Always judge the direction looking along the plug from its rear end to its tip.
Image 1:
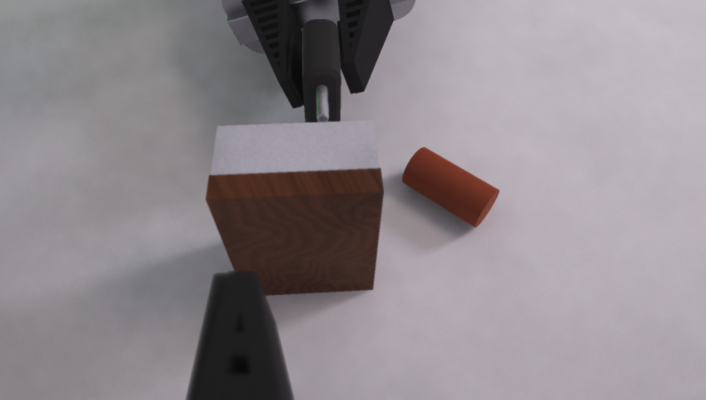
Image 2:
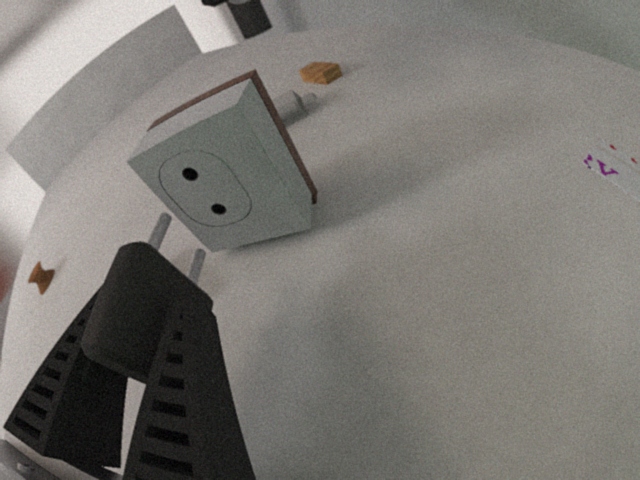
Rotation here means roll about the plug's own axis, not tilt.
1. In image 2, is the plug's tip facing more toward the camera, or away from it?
Away
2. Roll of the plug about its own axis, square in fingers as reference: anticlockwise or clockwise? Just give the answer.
Anticlockwise
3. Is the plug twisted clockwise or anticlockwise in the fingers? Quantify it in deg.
Anticlockwise, 17 degrees
